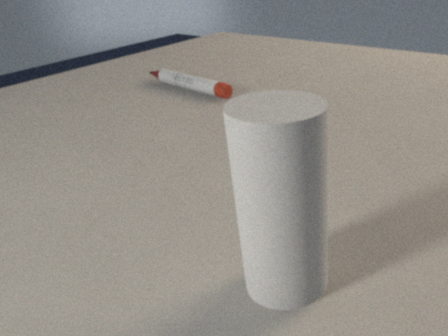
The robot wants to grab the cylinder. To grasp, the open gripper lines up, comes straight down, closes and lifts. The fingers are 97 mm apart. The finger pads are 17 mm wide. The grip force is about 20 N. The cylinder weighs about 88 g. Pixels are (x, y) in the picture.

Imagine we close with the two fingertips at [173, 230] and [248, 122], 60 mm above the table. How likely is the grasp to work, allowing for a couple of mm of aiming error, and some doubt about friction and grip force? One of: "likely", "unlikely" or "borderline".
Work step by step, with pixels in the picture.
Way in: clear.
The fingers overlap it by 25 mm from their tips.
They meet a corner or a slope.
That's too steep for friction to hold.
Answer: unlikely
